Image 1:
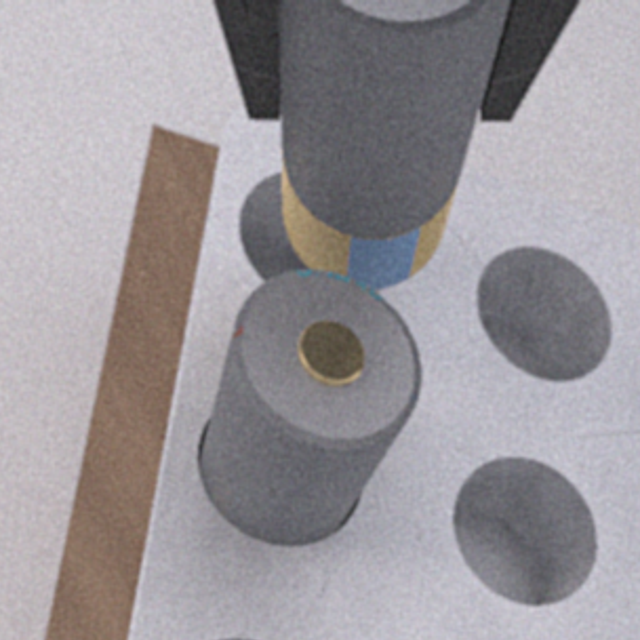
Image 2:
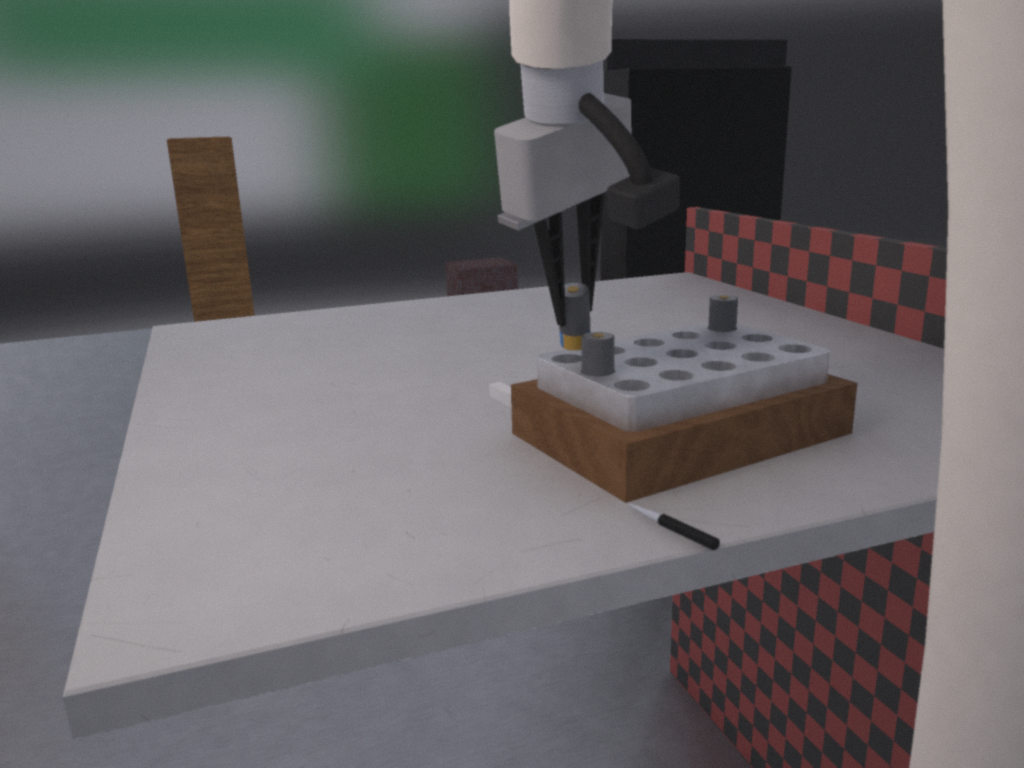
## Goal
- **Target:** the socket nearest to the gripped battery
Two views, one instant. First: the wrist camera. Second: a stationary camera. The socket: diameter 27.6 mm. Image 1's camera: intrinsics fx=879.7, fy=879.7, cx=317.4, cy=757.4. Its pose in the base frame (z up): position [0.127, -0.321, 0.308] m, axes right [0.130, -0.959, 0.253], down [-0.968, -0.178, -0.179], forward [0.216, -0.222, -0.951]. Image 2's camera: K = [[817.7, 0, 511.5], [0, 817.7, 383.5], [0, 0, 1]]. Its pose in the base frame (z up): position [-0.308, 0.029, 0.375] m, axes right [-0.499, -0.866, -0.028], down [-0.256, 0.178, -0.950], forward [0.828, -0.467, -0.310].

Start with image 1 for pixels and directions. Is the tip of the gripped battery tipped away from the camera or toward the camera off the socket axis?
away
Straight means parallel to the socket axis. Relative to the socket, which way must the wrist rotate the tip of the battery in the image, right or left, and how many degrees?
Left, 9 degrees
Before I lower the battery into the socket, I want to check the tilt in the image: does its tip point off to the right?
Yes
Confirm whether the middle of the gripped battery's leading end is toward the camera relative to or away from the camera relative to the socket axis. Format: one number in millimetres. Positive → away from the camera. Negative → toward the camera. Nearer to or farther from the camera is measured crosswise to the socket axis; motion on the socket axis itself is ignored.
-4
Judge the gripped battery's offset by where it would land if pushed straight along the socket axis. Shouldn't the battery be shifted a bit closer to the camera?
No
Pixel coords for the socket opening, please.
(317, 239)
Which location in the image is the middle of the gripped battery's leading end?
(365, 209)
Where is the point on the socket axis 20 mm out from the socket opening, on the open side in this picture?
(350, 142)
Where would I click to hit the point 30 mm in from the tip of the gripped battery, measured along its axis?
(384, 60)
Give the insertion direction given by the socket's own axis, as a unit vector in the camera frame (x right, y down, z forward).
[-0.25, 0.18, 0.95]
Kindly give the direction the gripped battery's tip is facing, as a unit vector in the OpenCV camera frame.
[-0.02, -0.01, 1.00]
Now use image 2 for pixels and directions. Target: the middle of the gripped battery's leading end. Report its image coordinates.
(575, 342)
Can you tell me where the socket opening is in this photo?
(567, 358)
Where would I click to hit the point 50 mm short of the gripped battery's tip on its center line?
(572, 290)
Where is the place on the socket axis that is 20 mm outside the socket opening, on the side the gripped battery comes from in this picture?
(567, 335)
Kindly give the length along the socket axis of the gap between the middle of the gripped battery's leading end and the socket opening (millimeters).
14 mm
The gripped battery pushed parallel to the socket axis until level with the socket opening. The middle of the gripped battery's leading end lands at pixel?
(575, 359)
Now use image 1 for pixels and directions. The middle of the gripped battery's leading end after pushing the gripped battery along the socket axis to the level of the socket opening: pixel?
(340, 273)
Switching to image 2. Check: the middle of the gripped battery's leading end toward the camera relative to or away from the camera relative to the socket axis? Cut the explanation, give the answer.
toward
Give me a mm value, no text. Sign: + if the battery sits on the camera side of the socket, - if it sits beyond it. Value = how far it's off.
2
